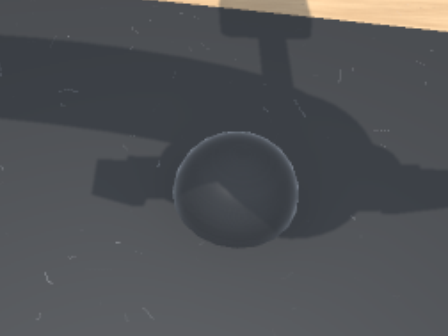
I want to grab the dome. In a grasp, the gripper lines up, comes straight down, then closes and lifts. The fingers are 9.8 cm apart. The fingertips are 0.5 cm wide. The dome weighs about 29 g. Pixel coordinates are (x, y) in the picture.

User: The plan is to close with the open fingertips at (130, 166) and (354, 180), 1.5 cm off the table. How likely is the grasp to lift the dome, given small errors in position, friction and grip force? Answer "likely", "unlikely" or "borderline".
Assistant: borderline
